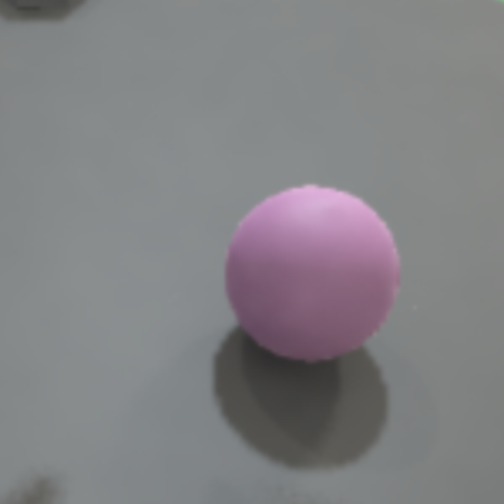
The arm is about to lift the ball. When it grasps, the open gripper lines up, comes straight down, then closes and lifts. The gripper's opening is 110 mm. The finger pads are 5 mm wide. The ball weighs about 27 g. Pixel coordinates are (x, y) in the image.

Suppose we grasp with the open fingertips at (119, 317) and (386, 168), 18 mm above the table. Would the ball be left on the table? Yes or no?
Yes
